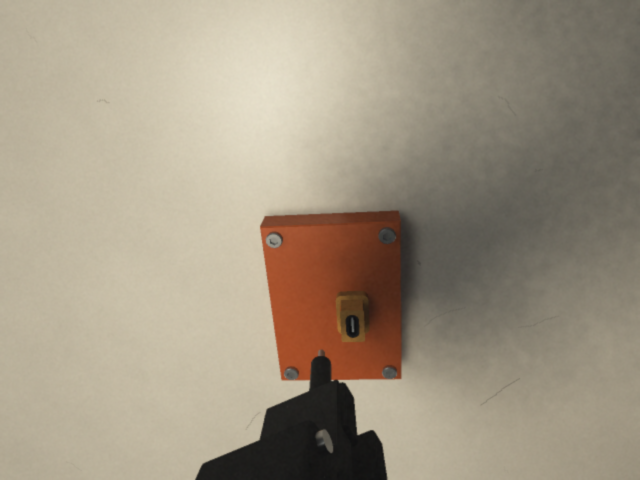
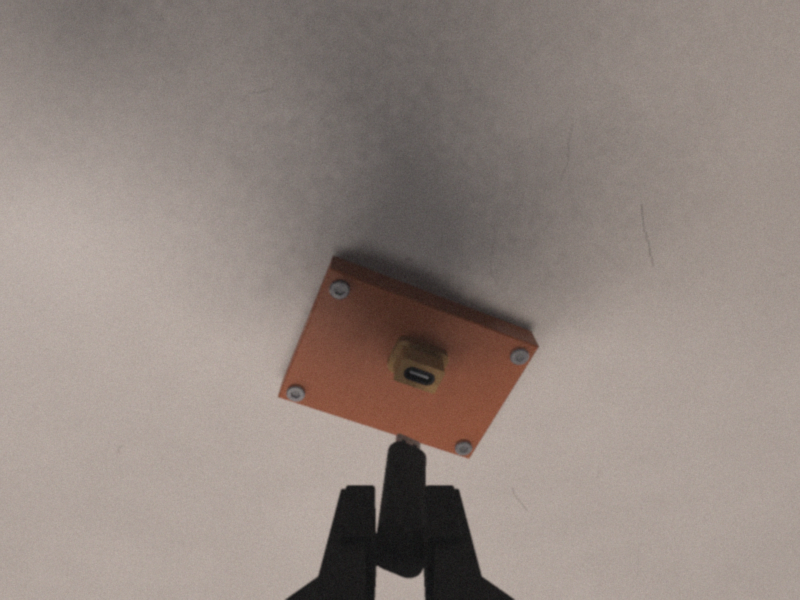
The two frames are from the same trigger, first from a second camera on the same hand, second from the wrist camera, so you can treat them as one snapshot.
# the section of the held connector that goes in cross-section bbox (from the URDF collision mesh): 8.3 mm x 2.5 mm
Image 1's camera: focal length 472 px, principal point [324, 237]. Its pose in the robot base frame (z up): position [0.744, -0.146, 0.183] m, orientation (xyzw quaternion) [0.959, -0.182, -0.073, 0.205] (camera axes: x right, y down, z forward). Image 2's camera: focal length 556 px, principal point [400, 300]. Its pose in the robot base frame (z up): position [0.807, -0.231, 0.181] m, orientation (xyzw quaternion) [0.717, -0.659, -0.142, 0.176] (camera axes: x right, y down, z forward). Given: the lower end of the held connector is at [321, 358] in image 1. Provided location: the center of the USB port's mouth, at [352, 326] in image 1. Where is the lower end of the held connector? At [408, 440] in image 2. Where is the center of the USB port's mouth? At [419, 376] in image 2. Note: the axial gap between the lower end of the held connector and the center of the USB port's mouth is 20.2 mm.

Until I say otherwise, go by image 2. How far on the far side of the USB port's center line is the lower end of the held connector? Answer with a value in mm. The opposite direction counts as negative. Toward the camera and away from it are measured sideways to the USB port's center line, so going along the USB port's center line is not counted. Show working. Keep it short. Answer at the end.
Image 2: leading end at [408, 440], USB port at [419, 376]
Image 1: leading end at [321, 358], USB port at [352, 326]
Let g be the gap along the axis, d the offset away from image 2's camera, and s the offset to the right in image 2
s ≈ -5.4 mm
In image 2 it looks 19.3 mm out along the axis: 0.56 g + 0.83 d + 0.02 s = 19.3
In image 1 it looks -11.2 mm across the axis (right is positive): -0.85 d + 0.52 s = -11.2
Solving: g = 20.0 mm, d = 9.9 mm
So: 9.9
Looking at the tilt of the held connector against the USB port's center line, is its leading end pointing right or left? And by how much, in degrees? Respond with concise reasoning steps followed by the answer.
Leading end at [408, 440]
30 mm back along its center line: [402, 506]
If it were straight, that would be at [412, 515]
The difference has a component of 9.1 px left
At about 3.79 px/mm, that's 9.1 / 3.79 = 2.4 mm
Its tail end leans asin(2.4 / 30) = 5° that way, so its leading end points right
So: right, 5°
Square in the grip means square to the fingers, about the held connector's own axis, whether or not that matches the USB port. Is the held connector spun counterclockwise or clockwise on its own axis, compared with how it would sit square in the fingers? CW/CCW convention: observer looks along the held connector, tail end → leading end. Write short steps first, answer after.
Across its leading end, its midline runs from [396, 434] to [419, 445]
Square in the fingers, that would run from [395, 439] to [421, 440]
So it's rolled about 25° clockwise
So: clockwise
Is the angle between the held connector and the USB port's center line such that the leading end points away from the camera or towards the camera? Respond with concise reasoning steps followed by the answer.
Leading end at [408, 440]
30 mm back along its center line: [402, 506]
If it were straight, that would be at [412, 515]
The difference has a component of 9.2 px towards the camera
At about 2.77 px/mm, that's 9.2 / 2.77 = 3.3 mm
Its tail end leans asin(3.3 / 30) = 6° that way, so its leading end points away from the camera
So: away
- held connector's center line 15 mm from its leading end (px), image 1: [320, 383]
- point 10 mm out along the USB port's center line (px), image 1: [352, 341]
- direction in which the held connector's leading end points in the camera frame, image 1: [0.01, -0.30, 0.95]
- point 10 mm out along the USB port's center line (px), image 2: [421, 393]
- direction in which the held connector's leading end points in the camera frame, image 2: [0.06, -0.34, 0.94]
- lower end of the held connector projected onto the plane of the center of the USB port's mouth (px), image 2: [405, 401]
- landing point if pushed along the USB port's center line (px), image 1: [325, 326]
